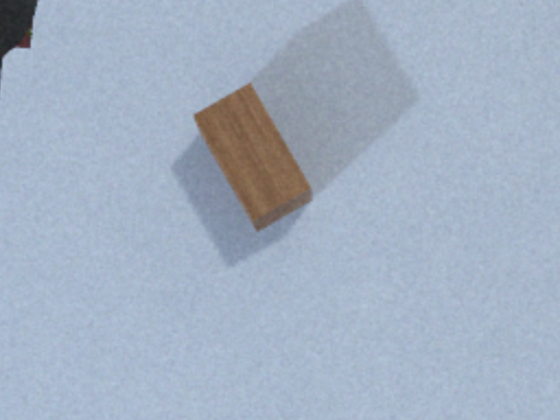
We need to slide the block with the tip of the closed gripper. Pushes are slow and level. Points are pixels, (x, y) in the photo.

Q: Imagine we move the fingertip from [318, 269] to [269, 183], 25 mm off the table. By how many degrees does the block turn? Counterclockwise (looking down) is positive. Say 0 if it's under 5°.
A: 0
